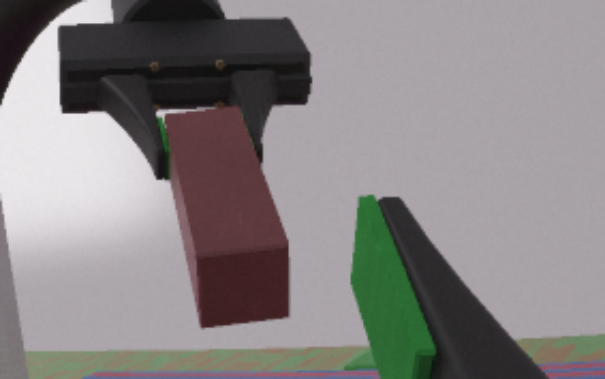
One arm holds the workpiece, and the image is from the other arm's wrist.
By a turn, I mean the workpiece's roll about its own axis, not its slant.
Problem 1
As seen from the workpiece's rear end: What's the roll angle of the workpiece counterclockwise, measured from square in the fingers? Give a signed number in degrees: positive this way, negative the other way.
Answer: -4
